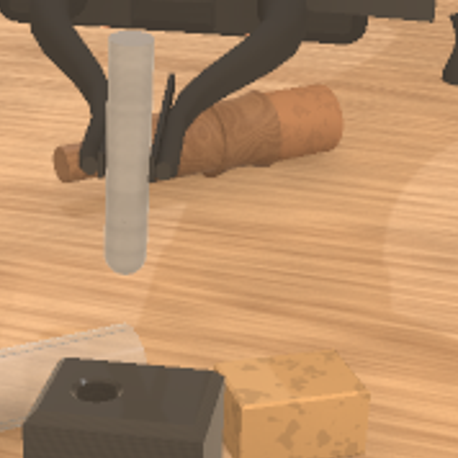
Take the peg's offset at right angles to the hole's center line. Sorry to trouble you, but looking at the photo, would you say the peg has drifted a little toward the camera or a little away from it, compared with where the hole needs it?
away

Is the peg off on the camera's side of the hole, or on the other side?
the other side

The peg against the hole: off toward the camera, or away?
away

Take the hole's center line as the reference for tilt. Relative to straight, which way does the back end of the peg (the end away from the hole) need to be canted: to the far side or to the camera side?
Far side

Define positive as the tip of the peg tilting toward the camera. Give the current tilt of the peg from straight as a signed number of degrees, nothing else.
-7

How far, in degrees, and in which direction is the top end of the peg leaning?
2° to the right

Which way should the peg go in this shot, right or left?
It should go left.
